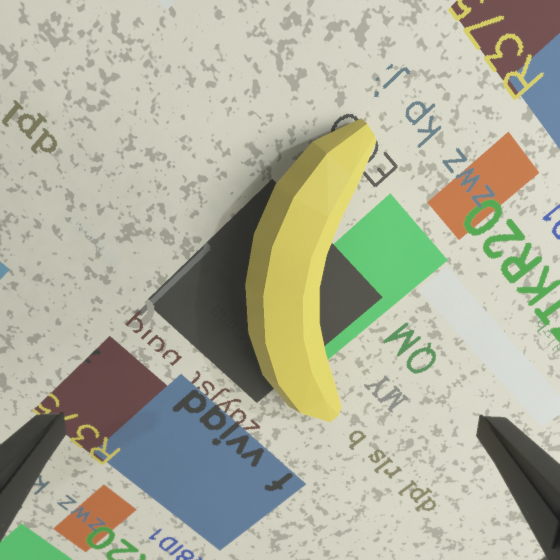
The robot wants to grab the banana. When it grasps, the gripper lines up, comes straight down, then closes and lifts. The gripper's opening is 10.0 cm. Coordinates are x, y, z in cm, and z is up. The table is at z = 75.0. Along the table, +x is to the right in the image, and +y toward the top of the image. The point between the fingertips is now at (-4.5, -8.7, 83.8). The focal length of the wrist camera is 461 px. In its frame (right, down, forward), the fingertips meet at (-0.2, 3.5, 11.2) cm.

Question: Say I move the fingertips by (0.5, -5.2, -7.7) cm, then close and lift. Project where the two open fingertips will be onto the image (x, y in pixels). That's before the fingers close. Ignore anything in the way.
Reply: (170, 420) and (399, 422)

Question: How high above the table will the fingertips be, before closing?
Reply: 1.1 cm

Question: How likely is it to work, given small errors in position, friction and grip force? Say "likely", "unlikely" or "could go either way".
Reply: unlikely

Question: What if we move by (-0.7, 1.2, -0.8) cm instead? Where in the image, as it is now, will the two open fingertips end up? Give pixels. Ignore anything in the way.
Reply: (46, 361) and (443, 364)

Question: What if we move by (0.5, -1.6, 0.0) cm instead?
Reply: (93, 476) and (488, 478)
